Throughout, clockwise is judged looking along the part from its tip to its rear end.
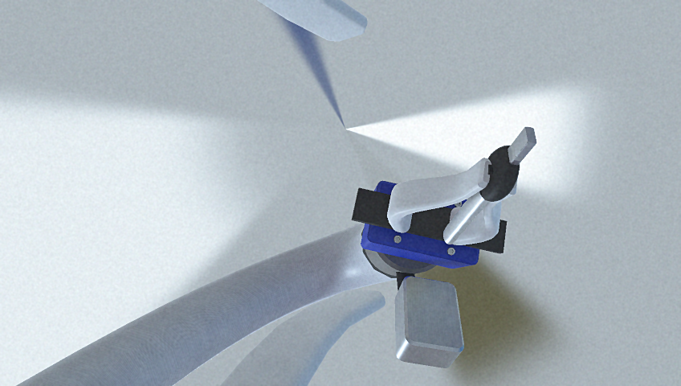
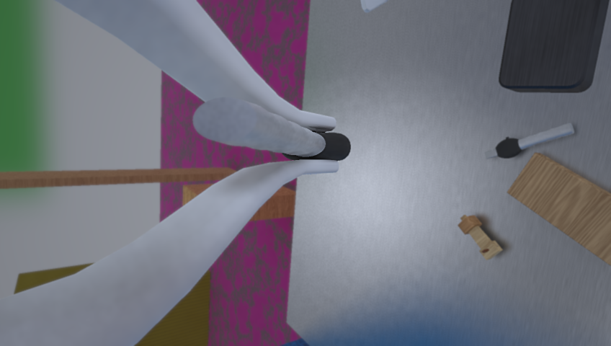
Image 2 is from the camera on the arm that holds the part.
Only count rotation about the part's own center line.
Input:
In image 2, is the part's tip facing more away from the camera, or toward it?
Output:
Away
